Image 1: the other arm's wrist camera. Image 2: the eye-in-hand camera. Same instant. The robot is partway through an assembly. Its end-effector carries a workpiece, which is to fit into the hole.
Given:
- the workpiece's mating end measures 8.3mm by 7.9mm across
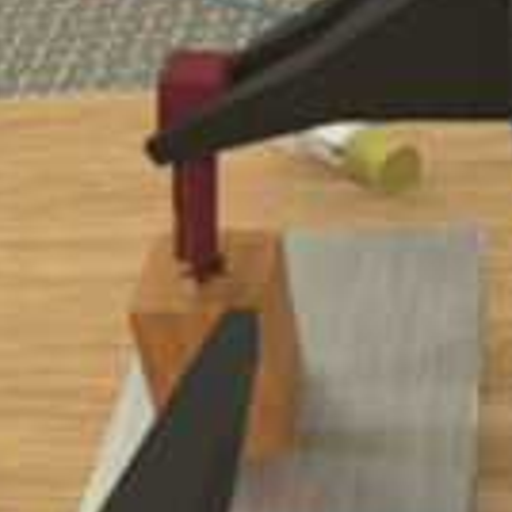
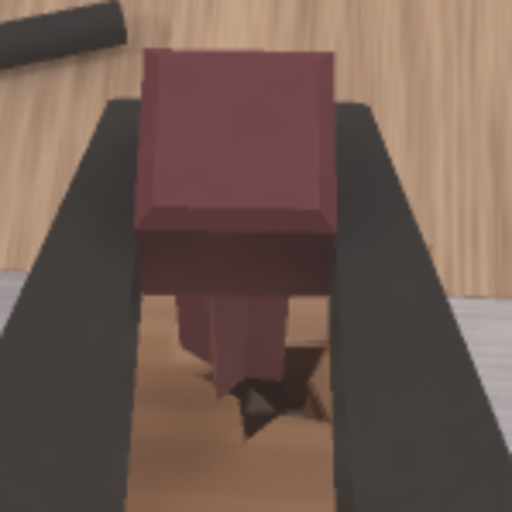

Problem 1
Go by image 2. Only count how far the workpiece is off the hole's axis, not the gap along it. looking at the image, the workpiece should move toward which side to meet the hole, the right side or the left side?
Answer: the right side
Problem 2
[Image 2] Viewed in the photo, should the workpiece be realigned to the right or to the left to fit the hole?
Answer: Right
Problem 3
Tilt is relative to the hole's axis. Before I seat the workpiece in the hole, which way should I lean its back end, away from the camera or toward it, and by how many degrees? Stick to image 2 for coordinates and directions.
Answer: Away from the camera, by 9 degrees.
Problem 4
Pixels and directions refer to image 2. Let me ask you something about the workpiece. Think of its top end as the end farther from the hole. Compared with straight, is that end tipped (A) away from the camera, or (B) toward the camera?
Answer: B
